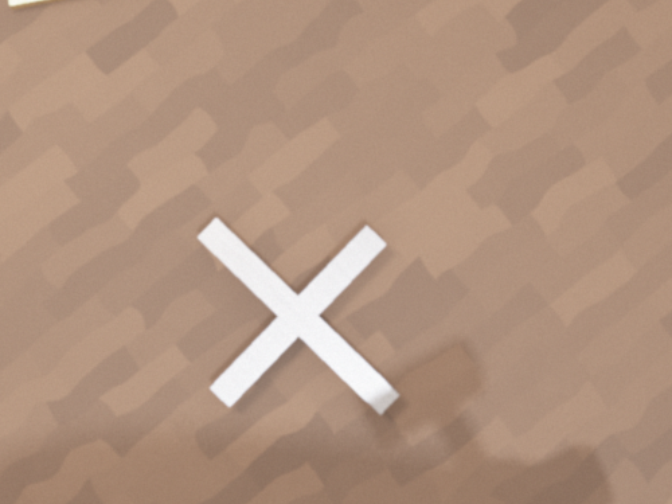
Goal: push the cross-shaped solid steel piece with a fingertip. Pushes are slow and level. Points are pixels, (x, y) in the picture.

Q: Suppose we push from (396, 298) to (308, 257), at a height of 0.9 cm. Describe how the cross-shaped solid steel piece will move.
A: It slides, and turns counterclockwise by about 25° (seen from above).
